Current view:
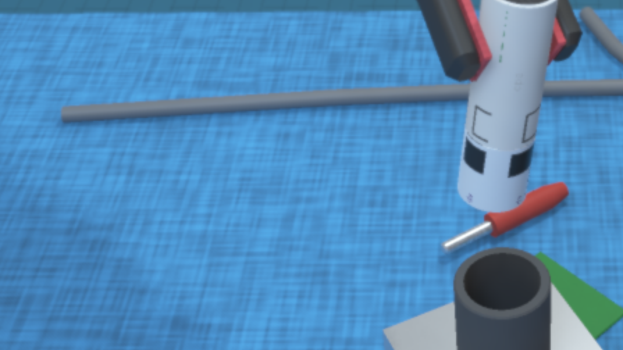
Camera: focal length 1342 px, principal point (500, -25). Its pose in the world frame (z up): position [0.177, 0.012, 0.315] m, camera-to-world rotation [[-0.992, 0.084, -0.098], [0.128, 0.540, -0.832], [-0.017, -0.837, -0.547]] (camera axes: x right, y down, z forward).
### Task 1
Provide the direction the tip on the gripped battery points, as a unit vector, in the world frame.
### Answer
[0.14, 0.02, -0.99]
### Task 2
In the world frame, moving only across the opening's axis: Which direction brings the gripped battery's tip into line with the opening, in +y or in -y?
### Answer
-y
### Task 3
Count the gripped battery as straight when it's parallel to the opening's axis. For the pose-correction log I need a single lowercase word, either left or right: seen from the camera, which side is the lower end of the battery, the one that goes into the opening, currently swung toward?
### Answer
left
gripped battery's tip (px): (491, 190)
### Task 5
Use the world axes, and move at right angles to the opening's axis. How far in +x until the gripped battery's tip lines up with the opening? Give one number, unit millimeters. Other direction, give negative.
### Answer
-2
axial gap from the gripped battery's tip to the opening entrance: 29 mm
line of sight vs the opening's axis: 44°
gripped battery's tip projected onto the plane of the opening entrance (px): (494, 289)
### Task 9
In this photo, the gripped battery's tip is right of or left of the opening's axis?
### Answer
left
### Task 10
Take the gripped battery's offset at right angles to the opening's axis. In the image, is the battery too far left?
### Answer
Yes
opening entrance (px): (502, 280)
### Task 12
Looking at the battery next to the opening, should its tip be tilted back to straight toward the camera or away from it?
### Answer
Its tip should be tilted back away from the camera.
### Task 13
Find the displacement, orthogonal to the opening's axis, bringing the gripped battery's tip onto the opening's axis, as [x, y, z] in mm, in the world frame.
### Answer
[-2.0, -2.2, 0.0]
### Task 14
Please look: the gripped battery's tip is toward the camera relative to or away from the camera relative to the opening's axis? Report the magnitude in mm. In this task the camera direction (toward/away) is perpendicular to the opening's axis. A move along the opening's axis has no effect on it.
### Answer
toward, 2 mm
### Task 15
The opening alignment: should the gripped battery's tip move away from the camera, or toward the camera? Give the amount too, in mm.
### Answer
away, 2 mm
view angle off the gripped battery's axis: 50°
